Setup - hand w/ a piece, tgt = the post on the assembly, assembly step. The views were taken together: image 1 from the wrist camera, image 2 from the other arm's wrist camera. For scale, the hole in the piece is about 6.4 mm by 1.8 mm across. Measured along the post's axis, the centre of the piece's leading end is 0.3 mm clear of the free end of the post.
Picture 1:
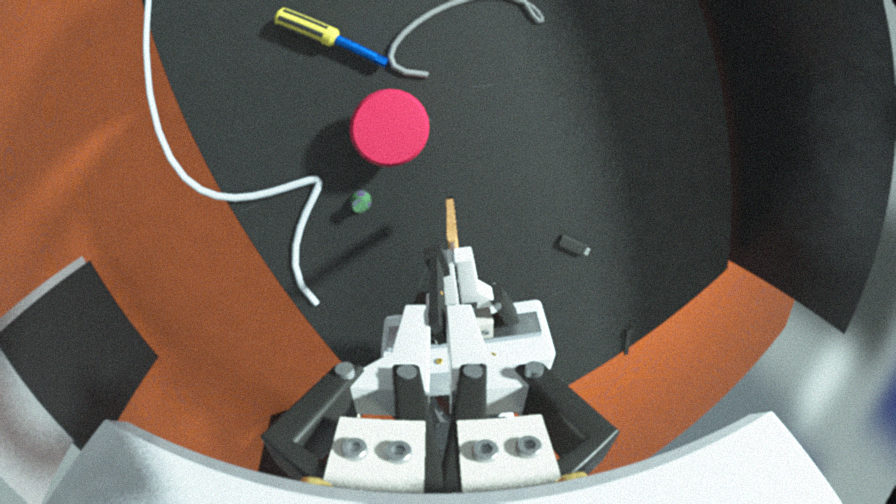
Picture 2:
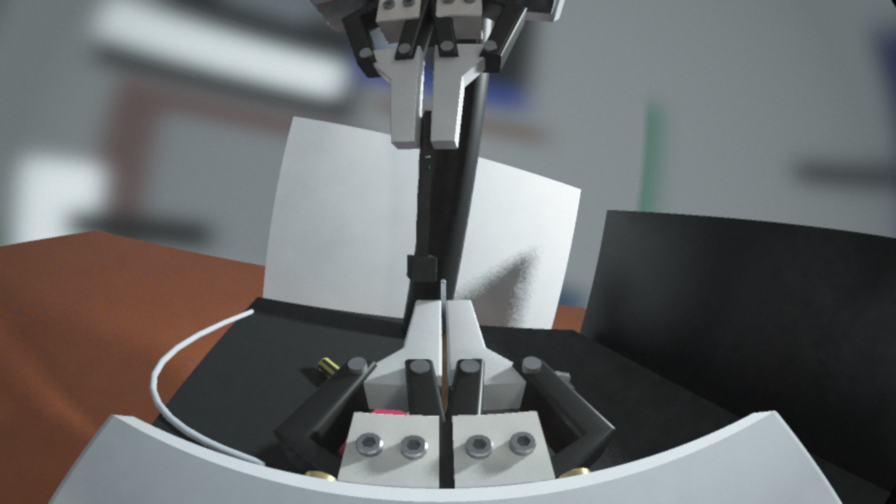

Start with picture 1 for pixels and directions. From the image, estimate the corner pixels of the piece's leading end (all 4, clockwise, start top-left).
(423,249), (440,243), (450,267), (432,273)
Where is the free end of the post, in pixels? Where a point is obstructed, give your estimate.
(453,259)
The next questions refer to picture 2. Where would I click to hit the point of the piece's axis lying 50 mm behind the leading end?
(426,137)
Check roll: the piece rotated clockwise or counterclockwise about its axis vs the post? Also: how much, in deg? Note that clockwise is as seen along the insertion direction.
Counterclockwise, 12°
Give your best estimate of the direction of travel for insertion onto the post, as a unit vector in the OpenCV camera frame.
[0.00, 1.00, 0.04]
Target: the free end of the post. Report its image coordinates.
(443,280)
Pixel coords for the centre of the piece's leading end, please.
(420,279)
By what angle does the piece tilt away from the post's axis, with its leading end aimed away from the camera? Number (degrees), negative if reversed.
-1
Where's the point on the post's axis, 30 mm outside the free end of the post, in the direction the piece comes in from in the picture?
(443,192)
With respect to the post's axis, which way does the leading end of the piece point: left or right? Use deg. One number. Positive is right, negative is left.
-2
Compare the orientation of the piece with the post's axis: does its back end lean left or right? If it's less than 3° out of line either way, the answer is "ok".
ok
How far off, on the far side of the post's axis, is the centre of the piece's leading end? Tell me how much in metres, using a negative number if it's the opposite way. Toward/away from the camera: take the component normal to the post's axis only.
0.002
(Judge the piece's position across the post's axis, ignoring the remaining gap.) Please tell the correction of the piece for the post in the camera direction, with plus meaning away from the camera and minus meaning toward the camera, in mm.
-2 mm
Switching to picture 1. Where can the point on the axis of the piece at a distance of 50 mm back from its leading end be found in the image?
(437,317)
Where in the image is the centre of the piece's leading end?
(436,258)
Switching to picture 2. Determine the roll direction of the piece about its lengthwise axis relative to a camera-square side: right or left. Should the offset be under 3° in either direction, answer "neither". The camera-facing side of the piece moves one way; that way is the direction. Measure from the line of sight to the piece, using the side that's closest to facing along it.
Right
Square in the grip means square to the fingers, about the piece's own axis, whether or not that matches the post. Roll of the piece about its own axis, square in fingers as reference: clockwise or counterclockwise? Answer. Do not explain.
Counterclockwise
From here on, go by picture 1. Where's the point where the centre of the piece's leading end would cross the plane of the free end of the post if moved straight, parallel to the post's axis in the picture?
(436,258)
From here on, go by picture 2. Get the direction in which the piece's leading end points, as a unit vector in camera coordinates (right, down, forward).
[-0.03, 1.00, 0.02]
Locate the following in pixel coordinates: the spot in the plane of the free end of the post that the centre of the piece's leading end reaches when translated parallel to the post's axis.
(420,280)
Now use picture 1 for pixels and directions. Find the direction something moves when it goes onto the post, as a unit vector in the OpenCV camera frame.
[0.01, -0.37, 0.93]
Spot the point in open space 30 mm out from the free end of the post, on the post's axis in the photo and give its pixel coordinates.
(455,291)
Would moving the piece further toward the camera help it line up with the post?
No
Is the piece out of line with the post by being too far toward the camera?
Yes
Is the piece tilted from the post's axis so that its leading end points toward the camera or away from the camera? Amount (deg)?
Away, 1°
